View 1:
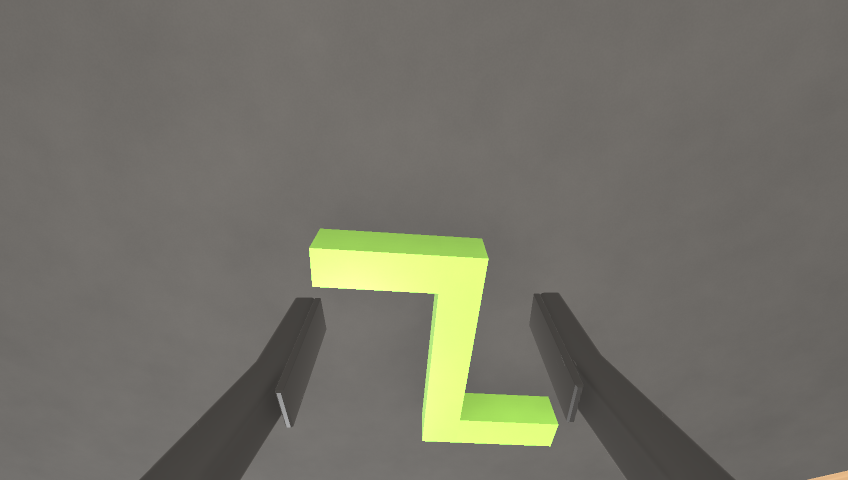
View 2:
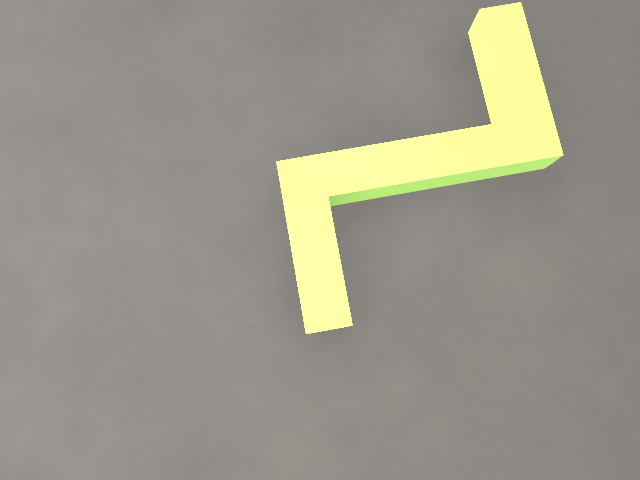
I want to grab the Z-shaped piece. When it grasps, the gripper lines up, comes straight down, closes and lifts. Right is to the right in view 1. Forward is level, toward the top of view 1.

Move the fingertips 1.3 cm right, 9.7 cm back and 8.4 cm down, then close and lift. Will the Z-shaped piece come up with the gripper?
Yes.

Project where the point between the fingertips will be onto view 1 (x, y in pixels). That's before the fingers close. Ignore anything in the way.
(445, 348)

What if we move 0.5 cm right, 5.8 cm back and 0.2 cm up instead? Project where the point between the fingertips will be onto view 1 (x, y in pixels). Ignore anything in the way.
(439, 438)

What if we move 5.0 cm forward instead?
(428, 141)
